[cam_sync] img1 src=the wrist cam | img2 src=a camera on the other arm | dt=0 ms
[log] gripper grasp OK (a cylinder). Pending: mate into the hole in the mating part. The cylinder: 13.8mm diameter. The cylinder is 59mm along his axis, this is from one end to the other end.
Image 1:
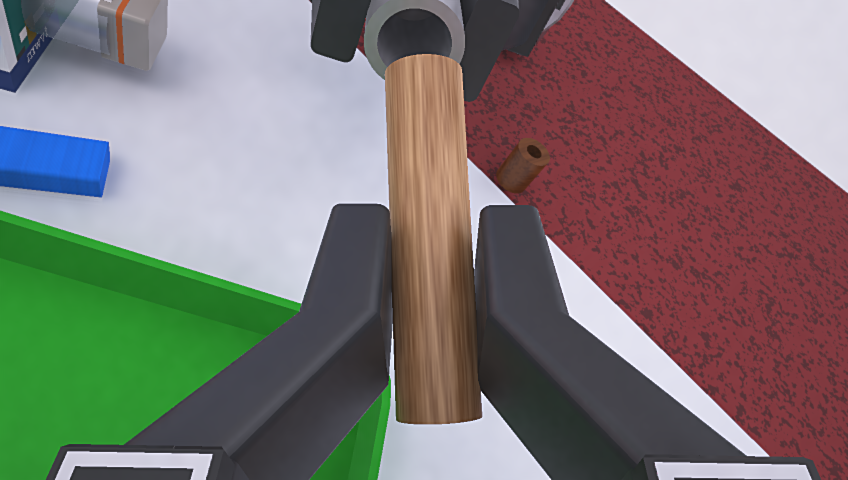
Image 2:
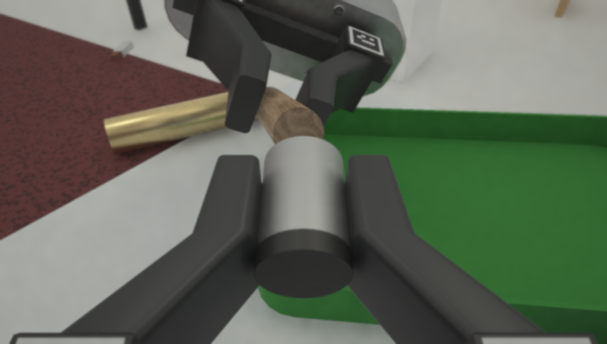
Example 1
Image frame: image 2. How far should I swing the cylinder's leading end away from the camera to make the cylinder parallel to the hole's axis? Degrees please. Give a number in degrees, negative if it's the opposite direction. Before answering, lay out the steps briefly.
Leading end at [298, 133]
50 mm back along its center line: [272, 107]
If it were straight, that would be at [299, 38]
The difference has a component of 57.4 px farther from the camera
At about 2.34 px/mm, that's 57.4 / 2.34 = 24.5 mm
Its tail end leans asin(24.5 / 50) = 29° that way, so its leading end points closer to the camera
Answer: 29
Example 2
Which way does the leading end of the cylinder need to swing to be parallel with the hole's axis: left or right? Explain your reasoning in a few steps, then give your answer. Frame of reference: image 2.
Leading end at [298, 133]
50 mm back along its center line: [272, 107]
If it were straight, that would be at [299, 38]
The difference has a component of 28.2 px left
At about 2.72 px/mm, that's 28.2 / 2.72 = 10.4 mm
Its tail end leans asin(10.4 / 50) = 12° that way, so its leading end points right
Answer: Left
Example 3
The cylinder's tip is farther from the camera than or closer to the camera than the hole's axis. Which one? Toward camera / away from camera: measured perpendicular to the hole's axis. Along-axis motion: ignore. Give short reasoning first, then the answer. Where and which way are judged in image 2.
Image 2: leading end at [298, 133], hole at [303, 165]
Image 1: leading end at [423, 73], hole at [414, 45]
Let g be the gap along the axis, d the offset away from image 2's camera, and s the offset to the right in image 2
s ≈ -1.3 mm
In image 2 it looks 8.5 mm out along the axis: 0.72 g - 0.69 d - 0.01 s = 8.5
In image 1 it looks 4.9 mm out along the axis: 0.47 g + 0.83 d - 0.3 s = 4.9
Solving: g = 11.0 mm, d = -0.8 mm
Answer: Closer
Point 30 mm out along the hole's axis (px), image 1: [416, 141]
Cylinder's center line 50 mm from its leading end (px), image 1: [436, 359]
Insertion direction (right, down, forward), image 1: [-0.02, -0.74, 0.67]
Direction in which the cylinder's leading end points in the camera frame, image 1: [-0.04, -0.98, 0.18]
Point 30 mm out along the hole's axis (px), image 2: [303, 93]
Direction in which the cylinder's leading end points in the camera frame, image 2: [0.21, 0.29, -0.93]
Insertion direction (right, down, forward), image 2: [0.00, 0.73, -0.68]
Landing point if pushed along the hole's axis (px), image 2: [298, 162]
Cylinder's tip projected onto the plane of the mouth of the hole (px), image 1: [422, 43]
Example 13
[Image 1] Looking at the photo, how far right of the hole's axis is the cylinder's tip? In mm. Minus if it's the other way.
1.5
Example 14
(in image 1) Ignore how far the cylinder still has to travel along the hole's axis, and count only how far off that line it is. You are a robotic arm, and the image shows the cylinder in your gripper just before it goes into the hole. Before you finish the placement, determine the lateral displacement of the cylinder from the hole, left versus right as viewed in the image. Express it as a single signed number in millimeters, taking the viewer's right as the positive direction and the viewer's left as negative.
+1.5 mm
